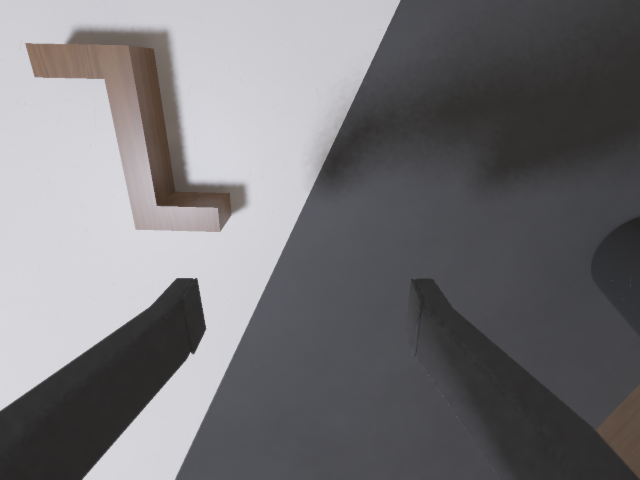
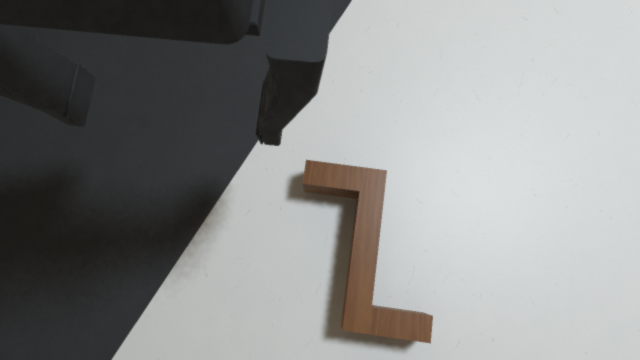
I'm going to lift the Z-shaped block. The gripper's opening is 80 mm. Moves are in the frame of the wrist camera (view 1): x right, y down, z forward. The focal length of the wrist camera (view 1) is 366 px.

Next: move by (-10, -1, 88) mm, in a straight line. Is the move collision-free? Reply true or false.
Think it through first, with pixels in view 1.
Path of the gripper's tip: (304, 304) to (294, 277)
Height above the table: 106 mm to 26 mm
Nothing is in the way.
Answer: true

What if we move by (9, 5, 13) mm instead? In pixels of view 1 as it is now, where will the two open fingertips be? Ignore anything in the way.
(232, 310) and (421, 311)

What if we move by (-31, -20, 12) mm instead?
(138, 252) and (327, 252)

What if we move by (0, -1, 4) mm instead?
(205, 300) and (405, 301)
